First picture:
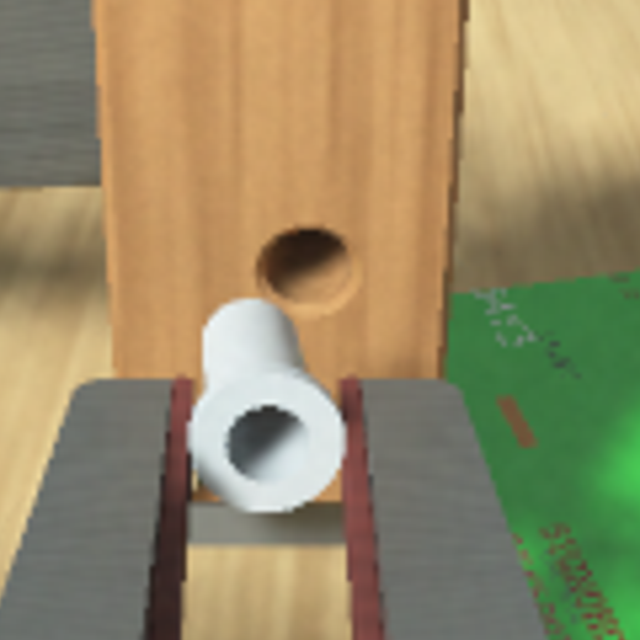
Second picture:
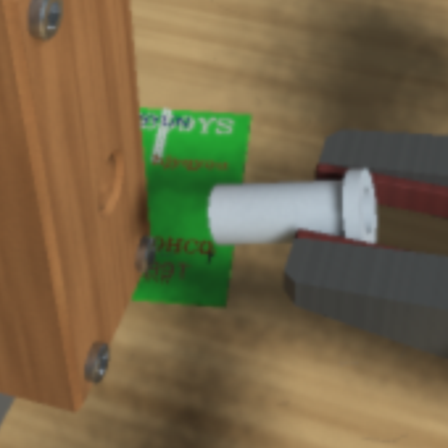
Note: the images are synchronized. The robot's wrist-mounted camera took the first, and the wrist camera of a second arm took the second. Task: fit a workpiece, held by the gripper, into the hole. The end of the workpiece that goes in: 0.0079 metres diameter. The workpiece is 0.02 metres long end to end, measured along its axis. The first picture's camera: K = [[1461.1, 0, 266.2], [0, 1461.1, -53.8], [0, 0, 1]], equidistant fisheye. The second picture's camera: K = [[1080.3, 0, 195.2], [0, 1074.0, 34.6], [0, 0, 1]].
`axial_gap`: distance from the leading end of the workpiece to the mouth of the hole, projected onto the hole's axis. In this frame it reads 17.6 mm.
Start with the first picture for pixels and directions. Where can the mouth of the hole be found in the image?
(308, 272)
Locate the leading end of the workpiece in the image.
(250, 344)
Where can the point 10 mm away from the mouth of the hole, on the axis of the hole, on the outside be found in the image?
(311, 332)
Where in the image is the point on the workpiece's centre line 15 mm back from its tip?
(262, 416)
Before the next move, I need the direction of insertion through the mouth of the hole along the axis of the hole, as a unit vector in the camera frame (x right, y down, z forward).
[0.00, -0.33, 0.95]
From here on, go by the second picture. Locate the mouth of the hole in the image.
(111, 183)
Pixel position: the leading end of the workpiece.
(218, 214)
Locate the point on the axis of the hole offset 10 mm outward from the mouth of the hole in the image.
(177, 197)
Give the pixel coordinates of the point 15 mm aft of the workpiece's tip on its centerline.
(329, 211)
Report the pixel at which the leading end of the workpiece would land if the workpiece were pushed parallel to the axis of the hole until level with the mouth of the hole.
(95, 189)
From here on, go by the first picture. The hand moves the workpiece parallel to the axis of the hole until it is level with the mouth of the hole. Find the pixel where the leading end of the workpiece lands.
(252, 236)
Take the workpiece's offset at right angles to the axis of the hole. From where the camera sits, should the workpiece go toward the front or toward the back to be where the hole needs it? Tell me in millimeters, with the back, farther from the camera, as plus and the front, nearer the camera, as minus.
+4.1 mm
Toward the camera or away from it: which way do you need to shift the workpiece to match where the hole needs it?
Away
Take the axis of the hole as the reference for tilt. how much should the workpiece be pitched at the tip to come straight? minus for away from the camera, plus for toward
+14°
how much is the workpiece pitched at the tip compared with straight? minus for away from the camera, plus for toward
-14°
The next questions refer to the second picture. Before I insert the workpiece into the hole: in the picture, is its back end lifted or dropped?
Lifted
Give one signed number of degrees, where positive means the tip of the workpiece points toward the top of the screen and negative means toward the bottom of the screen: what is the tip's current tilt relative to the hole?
-12
